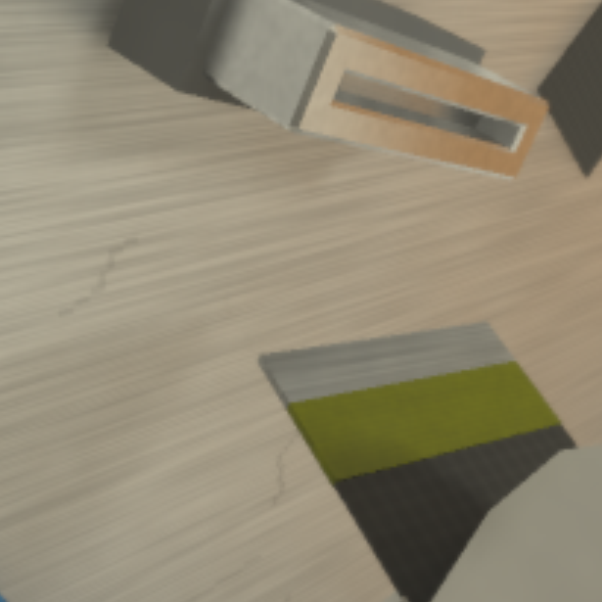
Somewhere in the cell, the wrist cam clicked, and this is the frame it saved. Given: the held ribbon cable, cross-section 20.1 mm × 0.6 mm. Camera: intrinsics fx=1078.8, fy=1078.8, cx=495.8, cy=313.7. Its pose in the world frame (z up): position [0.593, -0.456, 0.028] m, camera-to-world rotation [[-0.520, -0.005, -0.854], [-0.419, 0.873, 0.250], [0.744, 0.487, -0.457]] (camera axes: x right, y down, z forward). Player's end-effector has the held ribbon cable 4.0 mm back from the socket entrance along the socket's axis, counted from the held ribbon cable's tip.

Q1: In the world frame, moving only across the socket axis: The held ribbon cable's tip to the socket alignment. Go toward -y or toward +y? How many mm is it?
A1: 15.3 mm -y
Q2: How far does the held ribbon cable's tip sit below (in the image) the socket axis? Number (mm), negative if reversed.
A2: 15.1
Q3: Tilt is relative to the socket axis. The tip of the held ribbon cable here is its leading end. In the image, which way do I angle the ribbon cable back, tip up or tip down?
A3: Tip down
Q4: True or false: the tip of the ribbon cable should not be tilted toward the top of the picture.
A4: True
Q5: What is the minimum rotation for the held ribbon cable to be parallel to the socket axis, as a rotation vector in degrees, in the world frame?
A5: [17, -5, 0]
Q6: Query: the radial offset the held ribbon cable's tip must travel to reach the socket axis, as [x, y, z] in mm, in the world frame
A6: [-1.3, -15.3, 0.0]
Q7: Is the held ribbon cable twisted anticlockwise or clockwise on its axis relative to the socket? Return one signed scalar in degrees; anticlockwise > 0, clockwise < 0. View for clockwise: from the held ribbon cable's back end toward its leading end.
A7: 13
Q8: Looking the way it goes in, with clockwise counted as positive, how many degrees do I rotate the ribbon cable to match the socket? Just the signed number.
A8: +13
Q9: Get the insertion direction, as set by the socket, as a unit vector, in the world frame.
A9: [0.00, 0.00, -1.00]
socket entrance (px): (440,116)
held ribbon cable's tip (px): (382,339)
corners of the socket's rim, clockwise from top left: (346,74), (523,128), (513,149), (335,102)
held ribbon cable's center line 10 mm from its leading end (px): (458,451)
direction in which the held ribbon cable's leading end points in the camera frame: [-0.54, -0.72, 0.43]
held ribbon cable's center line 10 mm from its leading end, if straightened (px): (489,416)
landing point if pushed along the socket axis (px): (343,311)
